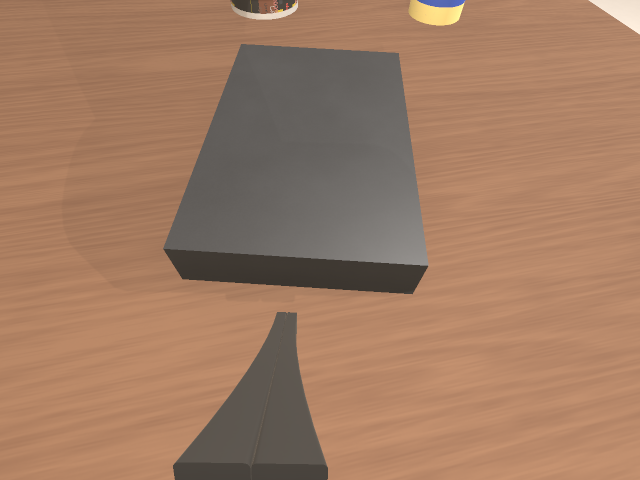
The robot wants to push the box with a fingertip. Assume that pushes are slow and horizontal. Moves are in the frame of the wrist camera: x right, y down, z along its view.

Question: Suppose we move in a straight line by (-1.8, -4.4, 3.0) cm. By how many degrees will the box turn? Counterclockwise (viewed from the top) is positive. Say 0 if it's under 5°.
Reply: -8

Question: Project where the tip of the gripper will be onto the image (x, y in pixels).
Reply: (255, 214)

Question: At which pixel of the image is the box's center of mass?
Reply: (310, 145)

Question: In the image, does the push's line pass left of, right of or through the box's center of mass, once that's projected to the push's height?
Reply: Left of it

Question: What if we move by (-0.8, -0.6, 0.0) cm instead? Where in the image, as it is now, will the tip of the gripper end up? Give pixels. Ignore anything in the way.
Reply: (266, 305)

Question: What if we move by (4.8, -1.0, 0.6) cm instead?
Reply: (406, 294)

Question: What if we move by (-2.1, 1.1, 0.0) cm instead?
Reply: (233, 349)

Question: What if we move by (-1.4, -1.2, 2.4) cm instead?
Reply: (262, 283)

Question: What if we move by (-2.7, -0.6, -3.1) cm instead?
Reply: (188, 325)
